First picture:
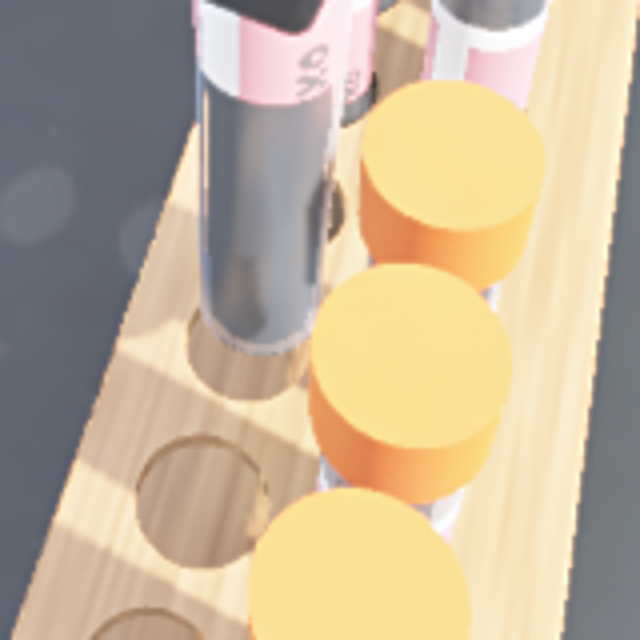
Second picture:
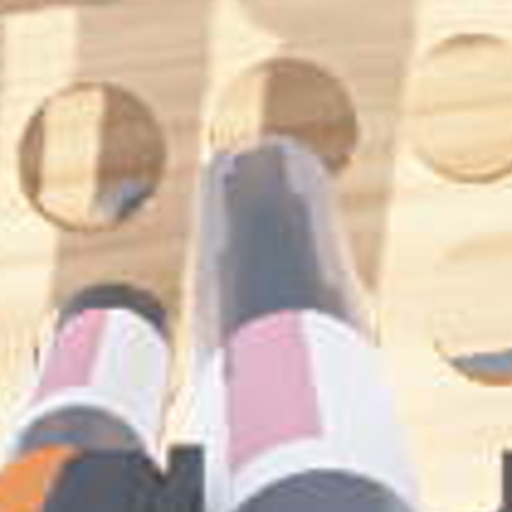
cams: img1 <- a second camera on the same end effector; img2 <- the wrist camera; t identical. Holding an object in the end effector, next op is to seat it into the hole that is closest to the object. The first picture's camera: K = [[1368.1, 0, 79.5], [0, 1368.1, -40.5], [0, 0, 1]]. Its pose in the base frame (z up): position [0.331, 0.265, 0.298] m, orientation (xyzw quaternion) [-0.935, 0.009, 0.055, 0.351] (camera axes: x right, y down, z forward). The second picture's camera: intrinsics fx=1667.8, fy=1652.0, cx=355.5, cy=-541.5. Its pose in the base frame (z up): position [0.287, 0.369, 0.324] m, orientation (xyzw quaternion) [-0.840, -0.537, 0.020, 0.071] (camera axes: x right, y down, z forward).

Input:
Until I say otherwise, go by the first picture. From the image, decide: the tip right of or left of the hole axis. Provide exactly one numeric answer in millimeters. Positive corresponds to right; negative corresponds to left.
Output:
+2
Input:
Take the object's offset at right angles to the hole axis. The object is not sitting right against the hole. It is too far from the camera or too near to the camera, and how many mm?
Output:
Too near to the camera, by 3 mm.
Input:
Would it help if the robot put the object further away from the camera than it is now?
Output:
Yes
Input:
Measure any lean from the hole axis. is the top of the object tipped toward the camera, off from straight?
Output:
no
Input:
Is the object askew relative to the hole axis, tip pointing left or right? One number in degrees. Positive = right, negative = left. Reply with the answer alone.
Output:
-2
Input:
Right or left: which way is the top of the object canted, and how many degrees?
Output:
Right, 2 degrees
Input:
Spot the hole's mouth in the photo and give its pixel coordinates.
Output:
(247, 342)
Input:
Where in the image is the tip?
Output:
(259, 304)
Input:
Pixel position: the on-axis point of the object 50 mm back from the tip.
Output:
(271, 46)
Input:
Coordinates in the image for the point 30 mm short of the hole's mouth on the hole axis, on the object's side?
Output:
(242, 230)
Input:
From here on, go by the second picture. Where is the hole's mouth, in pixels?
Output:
(284, 132)
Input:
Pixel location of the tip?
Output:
(262, 204)
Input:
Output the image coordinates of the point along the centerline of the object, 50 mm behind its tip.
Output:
(292, 413)
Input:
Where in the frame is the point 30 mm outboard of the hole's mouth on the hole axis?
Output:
(284, 212)
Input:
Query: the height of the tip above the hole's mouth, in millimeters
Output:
17 mm
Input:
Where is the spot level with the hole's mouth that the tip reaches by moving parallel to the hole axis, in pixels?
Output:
(264, 158)
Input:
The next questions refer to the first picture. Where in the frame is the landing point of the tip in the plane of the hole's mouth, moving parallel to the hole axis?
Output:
(260, 365)
